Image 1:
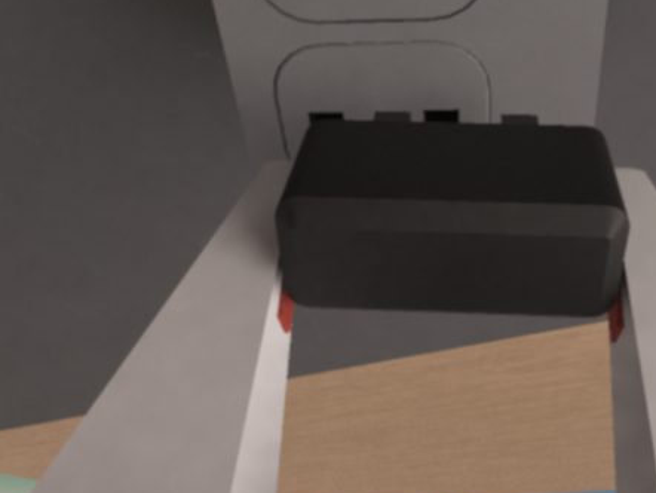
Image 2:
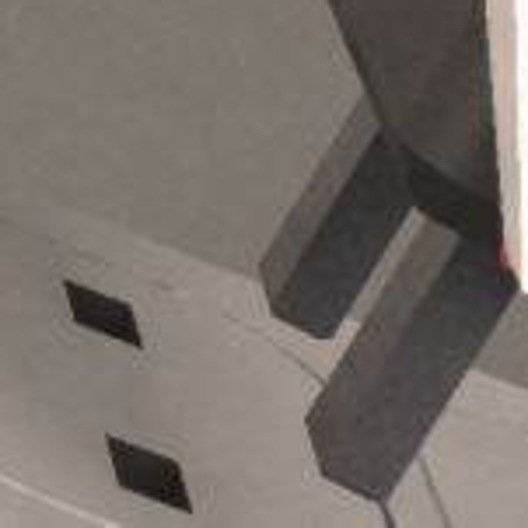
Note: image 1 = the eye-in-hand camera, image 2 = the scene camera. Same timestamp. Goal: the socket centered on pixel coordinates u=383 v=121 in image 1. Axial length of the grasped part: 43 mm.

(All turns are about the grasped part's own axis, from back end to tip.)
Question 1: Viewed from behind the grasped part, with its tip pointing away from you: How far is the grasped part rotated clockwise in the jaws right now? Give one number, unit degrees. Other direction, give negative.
0
